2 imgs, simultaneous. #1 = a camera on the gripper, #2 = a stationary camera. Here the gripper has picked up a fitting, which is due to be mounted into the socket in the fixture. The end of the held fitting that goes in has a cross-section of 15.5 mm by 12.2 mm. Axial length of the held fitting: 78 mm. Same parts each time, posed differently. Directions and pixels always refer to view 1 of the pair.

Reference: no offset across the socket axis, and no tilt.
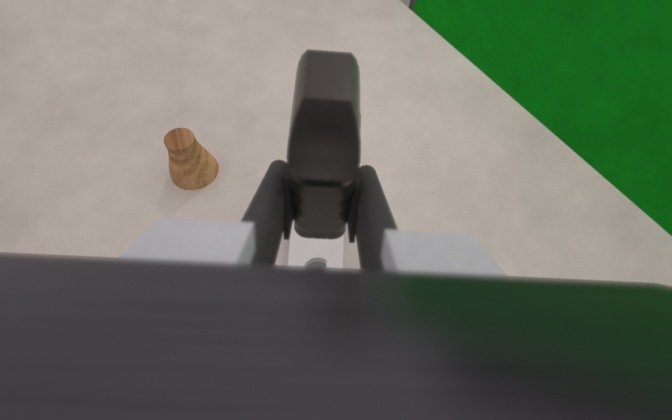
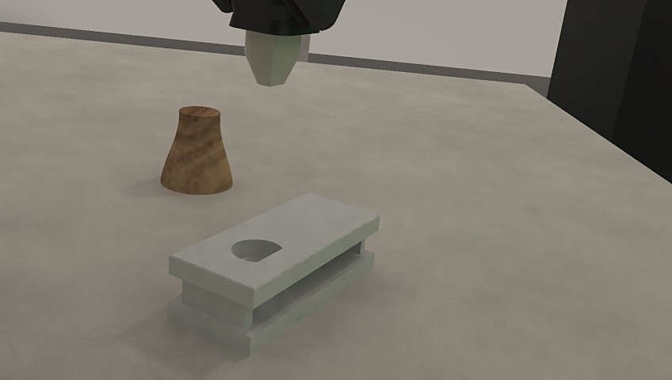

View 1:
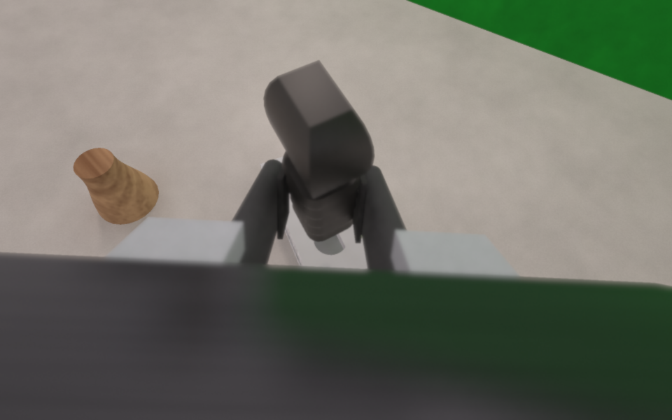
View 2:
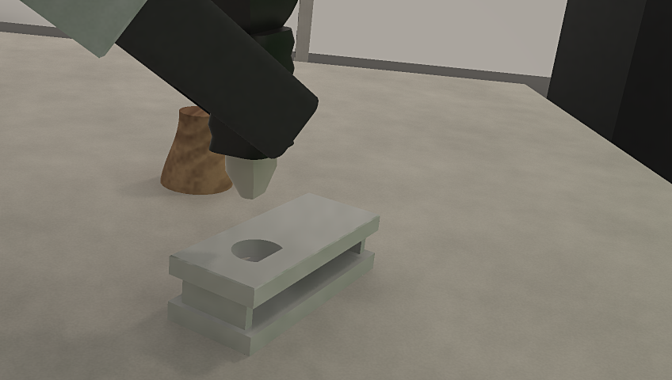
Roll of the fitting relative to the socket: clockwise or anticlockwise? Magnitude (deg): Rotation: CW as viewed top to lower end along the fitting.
4° anticlockwise
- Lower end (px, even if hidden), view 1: (324, 225)
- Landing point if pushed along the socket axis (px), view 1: (324, 241)
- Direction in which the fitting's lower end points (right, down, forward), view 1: [-0.01, 0.41, 0.91]

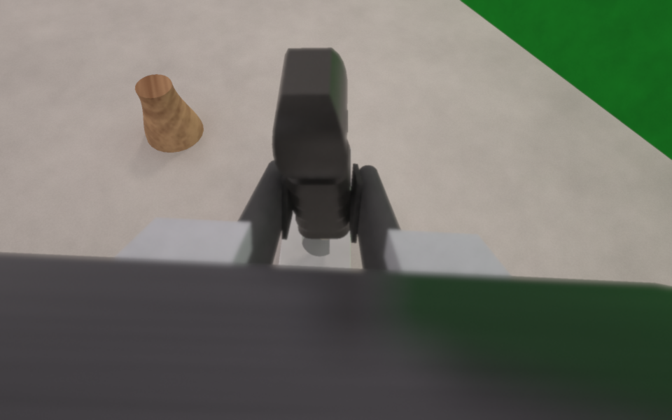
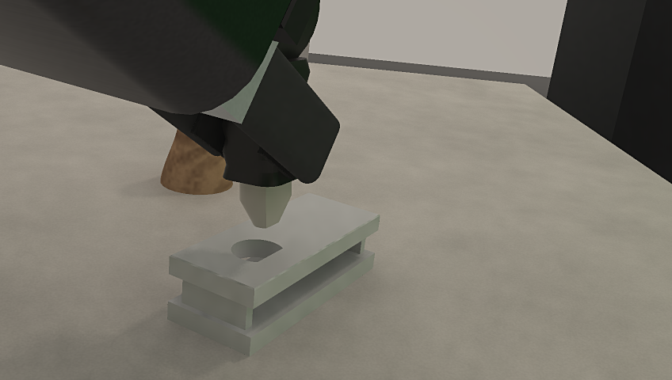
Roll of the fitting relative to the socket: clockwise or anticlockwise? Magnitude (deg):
0°
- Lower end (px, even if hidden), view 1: (326, 231)
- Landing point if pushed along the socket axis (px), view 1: (325, 241)
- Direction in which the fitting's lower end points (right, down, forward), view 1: [0.03, 0.51, 0.86]

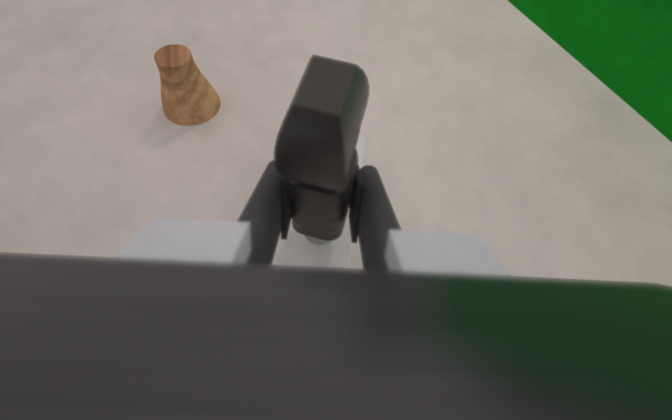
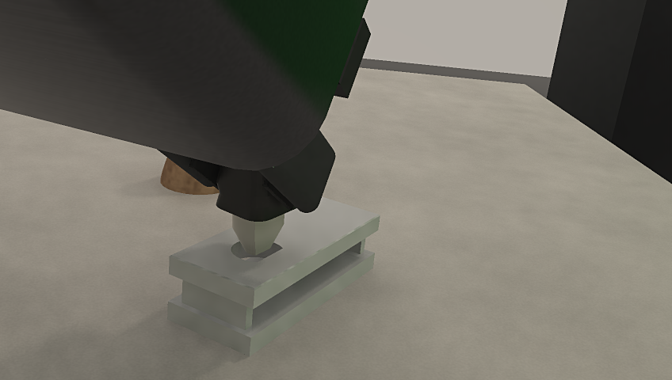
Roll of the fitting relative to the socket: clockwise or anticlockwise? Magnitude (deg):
6° clockwise
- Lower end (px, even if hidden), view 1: (321, 227)
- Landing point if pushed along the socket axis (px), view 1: (321, 227)
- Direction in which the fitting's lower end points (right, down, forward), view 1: [-0.05, 0.45, 0.89]

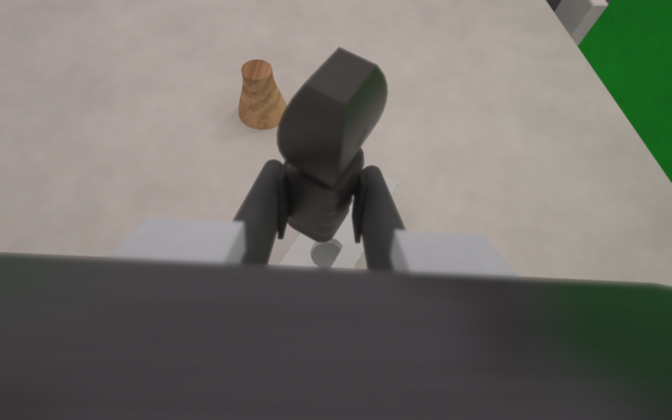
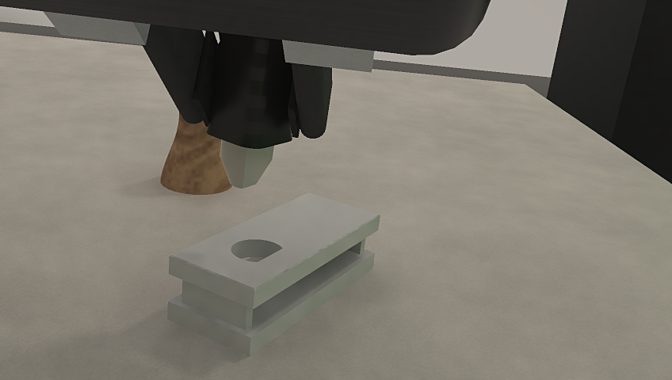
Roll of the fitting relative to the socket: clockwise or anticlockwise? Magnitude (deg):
1° clockwise
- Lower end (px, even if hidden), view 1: (315, 230)
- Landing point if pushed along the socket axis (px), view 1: (315, 249)
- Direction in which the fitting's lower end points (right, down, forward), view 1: [-0.13, 0.49, 0.86]
